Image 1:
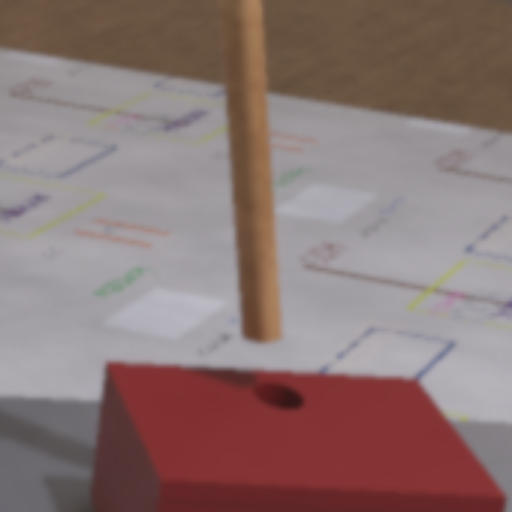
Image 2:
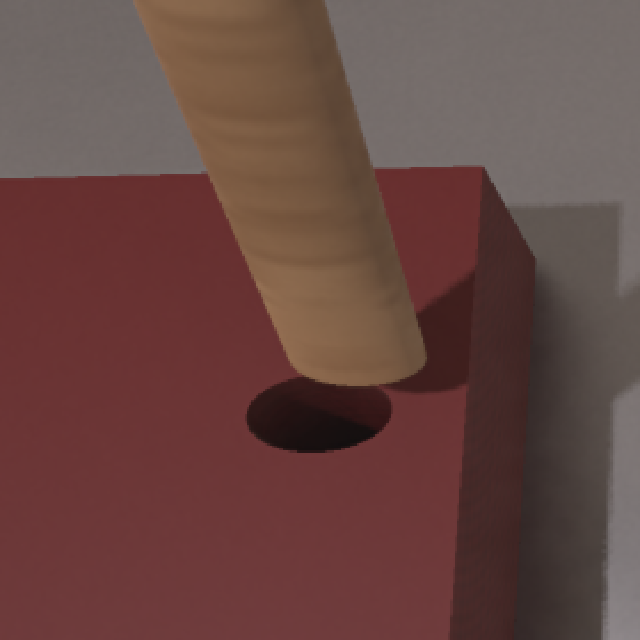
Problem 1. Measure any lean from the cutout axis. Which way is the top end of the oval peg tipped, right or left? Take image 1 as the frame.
It's tipped left.
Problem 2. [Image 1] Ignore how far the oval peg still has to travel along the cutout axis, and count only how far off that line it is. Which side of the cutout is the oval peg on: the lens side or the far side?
the far side
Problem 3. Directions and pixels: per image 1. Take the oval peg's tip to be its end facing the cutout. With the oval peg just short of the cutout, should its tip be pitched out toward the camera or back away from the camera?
Back away from the camera
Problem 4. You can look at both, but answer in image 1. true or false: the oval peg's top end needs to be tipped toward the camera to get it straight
true
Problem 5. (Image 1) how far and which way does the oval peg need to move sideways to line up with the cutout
3.7 mm right
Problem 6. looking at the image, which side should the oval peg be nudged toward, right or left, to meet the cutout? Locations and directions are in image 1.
right
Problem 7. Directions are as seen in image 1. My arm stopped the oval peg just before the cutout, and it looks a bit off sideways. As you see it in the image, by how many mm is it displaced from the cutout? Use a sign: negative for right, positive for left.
+3.7 mm
